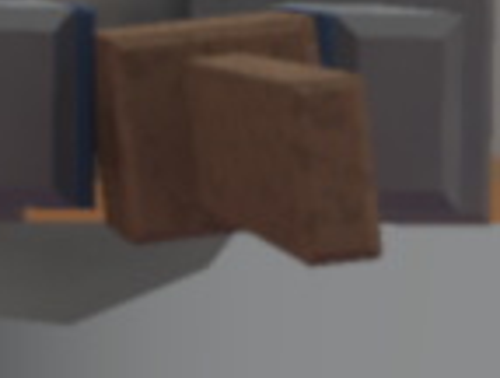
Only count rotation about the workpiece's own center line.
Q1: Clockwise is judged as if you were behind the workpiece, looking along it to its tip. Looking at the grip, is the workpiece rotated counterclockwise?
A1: No
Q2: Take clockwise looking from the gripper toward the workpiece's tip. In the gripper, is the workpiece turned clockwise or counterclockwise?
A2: Clockwise
